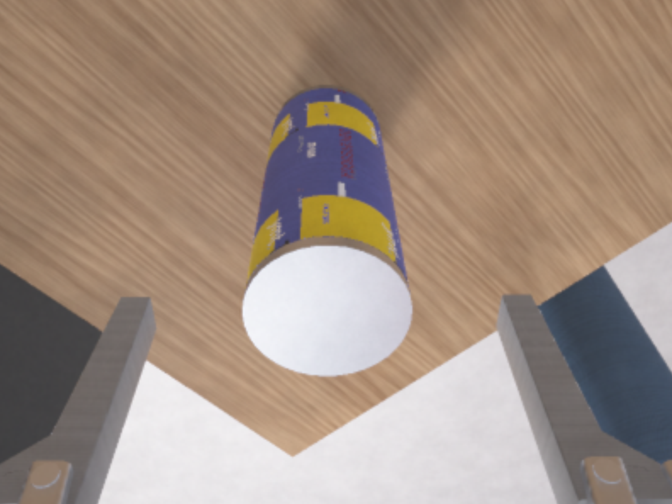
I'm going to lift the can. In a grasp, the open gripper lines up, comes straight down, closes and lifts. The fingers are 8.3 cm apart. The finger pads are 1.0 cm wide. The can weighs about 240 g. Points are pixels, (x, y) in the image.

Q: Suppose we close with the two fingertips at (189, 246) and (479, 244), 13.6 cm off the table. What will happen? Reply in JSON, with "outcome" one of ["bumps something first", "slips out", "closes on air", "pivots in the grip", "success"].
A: {"outcome": "closes on air"}
